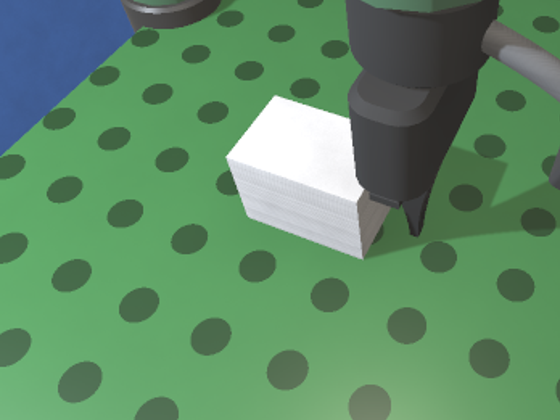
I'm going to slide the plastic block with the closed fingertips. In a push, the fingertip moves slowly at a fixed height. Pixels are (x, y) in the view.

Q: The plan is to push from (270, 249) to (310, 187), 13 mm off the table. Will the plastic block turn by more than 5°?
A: Yes
